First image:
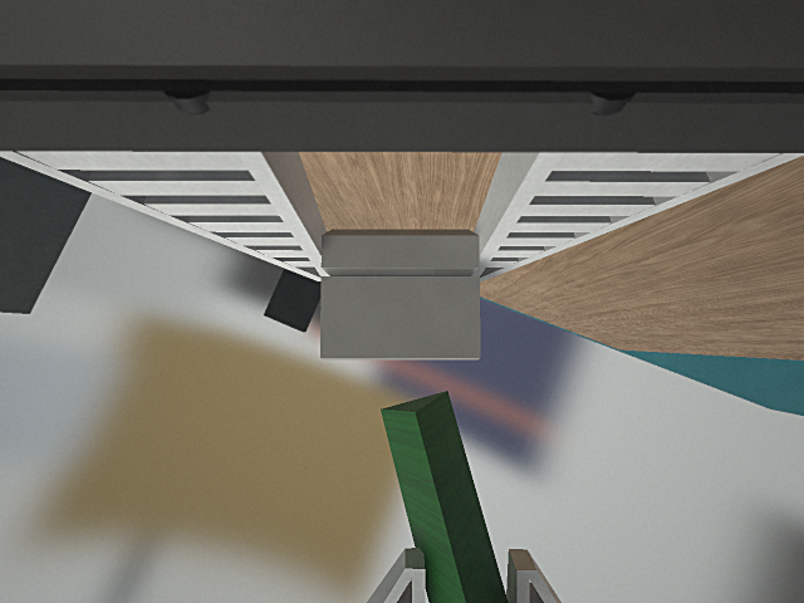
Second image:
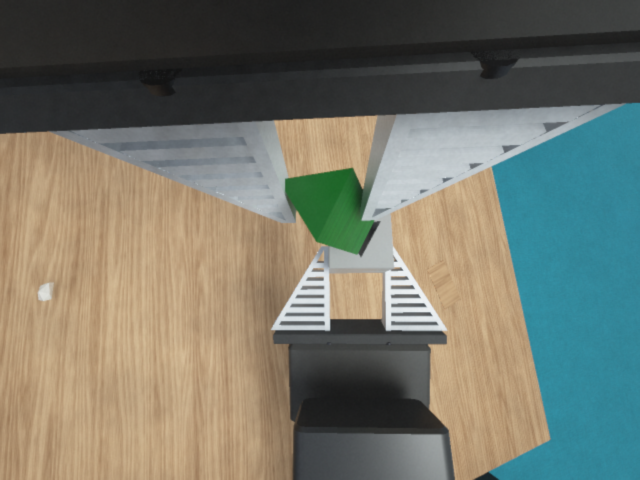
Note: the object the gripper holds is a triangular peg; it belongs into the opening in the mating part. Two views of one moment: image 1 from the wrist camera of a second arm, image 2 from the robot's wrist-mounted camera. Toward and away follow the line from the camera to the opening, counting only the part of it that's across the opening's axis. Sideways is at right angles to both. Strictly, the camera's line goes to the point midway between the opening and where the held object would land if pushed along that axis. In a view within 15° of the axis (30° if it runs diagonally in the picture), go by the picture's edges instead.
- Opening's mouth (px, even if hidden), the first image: (400, 350)
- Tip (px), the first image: (414, 403)
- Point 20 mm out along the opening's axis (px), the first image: (400, 427)
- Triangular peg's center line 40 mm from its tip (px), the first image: (459, 573)
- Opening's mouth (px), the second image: (360, 233)
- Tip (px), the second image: (355, 231)
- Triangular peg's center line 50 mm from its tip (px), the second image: (326, 206)
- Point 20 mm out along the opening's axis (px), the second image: (365, 222)
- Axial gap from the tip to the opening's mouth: 13.2 mm
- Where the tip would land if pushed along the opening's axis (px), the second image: (353, 238)
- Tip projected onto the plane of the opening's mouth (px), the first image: (414, 351)
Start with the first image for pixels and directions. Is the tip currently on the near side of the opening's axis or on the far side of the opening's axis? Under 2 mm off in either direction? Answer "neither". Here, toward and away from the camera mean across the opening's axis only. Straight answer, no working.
Near side
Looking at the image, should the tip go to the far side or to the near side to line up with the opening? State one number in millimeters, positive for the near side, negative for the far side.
-2.4
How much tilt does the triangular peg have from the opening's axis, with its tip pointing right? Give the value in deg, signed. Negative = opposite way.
-15
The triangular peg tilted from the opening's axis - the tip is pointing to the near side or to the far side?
Far side
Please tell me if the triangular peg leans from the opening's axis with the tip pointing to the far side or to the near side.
Far side
